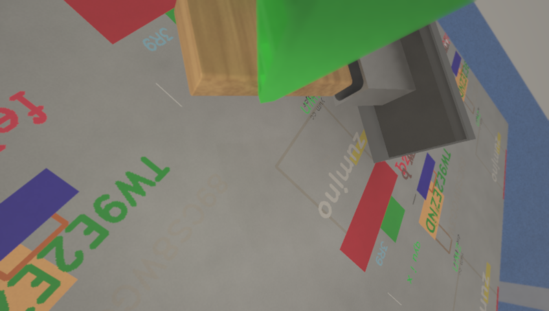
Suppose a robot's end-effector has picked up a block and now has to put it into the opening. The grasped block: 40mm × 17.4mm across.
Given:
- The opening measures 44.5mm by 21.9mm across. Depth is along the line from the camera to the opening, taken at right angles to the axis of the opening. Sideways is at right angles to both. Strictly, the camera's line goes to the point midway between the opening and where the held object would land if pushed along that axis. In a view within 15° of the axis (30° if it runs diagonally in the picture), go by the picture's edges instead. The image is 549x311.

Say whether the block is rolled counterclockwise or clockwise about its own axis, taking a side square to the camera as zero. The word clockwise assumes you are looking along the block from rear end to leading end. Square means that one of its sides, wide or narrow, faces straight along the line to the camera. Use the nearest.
Counterclockwise
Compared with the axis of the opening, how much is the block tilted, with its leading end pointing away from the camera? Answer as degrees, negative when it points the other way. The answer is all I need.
0
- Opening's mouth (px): (340, 60)
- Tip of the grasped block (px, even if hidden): (332, 57)
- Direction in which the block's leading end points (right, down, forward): [0.83, -0.12, 0.54]
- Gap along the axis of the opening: 8.6 mm
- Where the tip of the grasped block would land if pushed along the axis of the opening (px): (342, 59)
